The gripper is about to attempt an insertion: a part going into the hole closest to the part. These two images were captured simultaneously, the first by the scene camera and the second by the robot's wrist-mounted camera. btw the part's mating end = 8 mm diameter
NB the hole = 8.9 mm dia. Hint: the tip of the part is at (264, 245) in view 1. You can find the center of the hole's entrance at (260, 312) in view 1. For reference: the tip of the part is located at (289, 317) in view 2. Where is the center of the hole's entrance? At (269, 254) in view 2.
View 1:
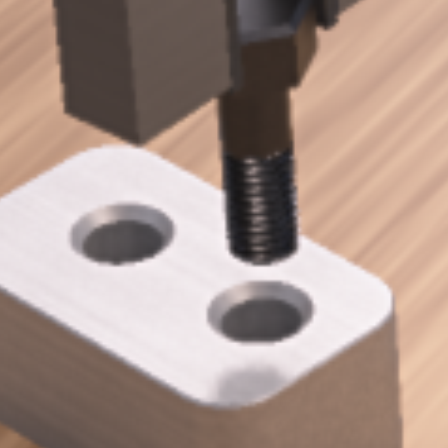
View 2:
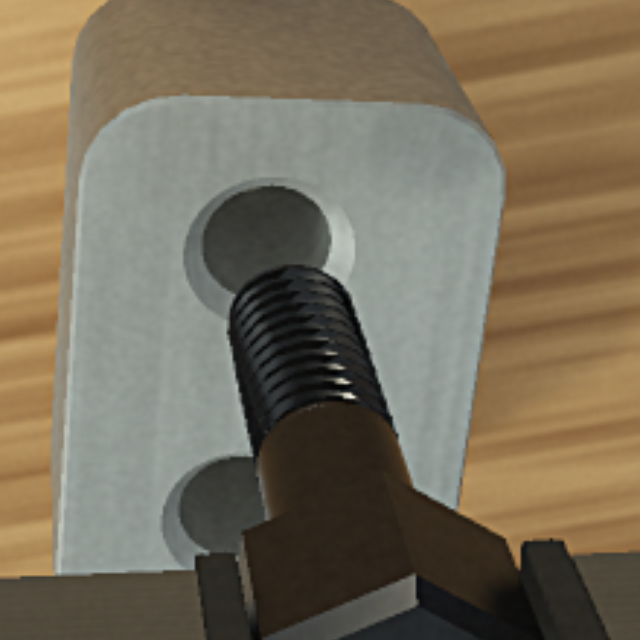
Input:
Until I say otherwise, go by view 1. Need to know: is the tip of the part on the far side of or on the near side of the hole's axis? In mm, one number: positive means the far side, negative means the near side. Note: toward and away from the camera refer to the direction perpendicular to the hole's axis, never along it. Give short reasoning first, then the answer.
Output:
View 1: tip at (264, 245), hole at (260, 312)
View 2: tip at (289, 317), hole at (269, 254)
Let g be the gap along the axis, d the offset away from view 1's camera, and s the offset to the right in view 1
s ≈ 0.9 mm
In view 1 it looks 7.1 mm out along the axis: 0.8 g + 0.6 d = 7.1
In view 2 it looks 0.2 mm across the axis (right is positive): -0.86 d - 0.5 s = 0.2
Solving: g = 9.4 mm, d = -0.8 mm
Answer: -0.8

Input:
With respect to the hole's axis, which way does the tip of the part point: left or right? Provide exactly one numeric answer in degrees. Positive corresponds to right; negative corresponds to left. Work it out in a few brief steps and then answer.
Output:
Tip at (264, 245)
30 mm back along its center line: (246, 10)
If it were straight, that would be at (246, 10)
The difference has a component of 0.0 px left
At about 9.75 px/mm, that's 0.0 / 9.75 = 0.0 mm
Its back end leans asin(0.0 / 30) = 0° that way
Answer: 0
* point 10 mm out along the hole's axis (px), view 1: (254, 236)
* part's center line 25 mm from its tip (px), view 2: (371, 618)
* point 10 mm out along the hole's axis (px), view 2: (292, 339)
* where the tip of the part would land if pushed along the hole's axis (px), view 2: (268, 238)
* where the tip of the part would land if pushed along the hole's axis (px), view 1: (269, 315)
